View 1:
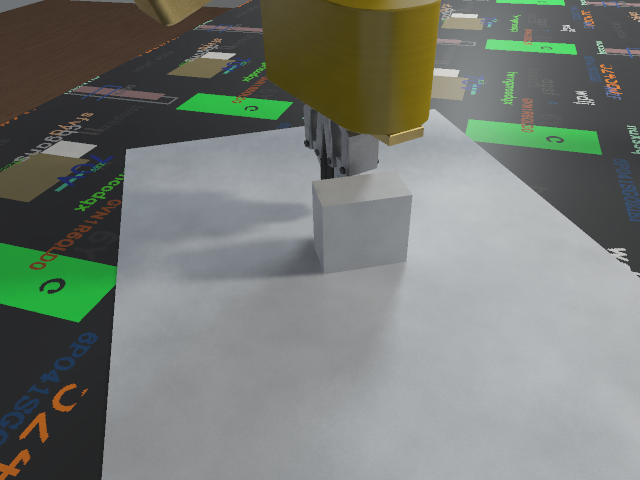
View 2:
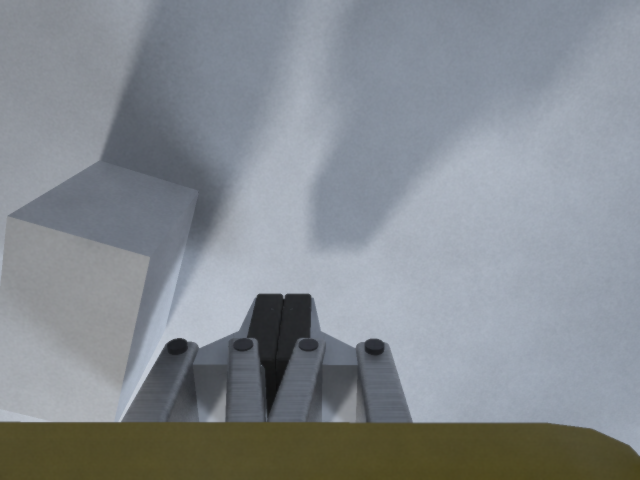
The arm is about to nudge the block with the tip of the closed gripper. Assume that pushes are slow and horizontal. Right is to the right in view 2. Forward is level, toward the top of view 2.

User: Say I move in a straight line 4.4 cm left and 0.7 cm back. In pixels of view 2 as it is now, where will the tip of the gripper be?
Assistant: (133, 346)

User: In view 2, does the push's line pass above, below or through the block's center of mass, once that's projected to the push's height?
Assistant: Below it

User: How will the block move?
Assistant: It slides, and turns clockwise by about 50° (seen from above).

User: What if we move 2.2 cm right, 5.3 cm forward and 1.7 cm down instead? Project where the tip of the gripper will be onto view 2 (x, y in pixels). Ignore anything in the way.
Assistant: (361, 130)

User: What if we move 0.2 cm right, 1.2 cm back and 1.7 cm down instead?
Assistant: (296, 329)

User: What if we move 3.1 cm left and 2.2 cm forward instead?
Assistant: (167, 255)
